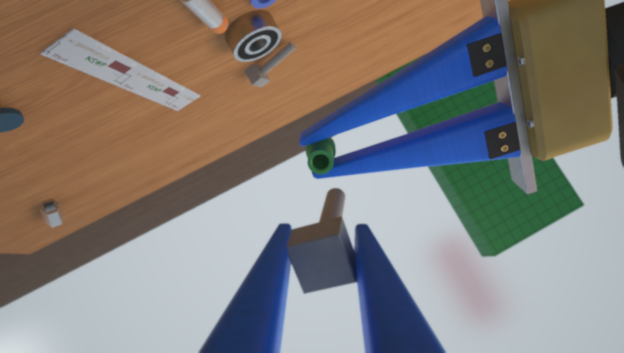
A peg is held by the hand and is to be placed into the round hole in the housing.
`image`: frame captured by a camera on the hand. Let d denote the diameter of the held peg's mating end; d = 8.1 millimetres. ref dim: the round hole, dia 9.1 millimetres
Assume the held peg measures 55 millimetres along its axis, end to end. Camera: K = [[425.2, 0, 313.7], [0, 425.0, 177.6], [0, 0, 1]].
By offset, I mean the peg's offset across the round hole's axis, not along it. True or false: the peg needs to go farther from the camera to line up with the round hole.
True
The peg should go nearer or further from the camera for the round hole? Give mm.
Further, 6.6 mm.
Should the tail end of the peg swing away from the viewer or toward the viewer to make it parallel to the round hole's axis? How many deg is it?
6° away
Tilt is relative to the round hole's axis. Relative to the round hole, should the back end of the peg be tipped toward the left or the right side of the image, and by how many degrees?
Toward the right side, 6 degrees
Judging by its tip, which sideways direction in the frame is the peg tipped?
Right
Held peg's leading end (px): (335, 196)
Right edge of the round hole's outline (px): (328, 162)
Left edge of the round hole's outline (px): (312, 162)
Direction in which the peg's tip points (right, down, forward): [0.13, -0.33, 0.93]
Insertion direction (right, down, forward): [0.02, -0.42, 0.90]
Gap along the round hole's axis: 52.5 mm
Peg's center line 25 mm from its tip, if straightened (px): (337, 228)
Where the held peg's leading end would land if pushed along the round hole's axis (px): (333, 150)
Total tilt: 8°
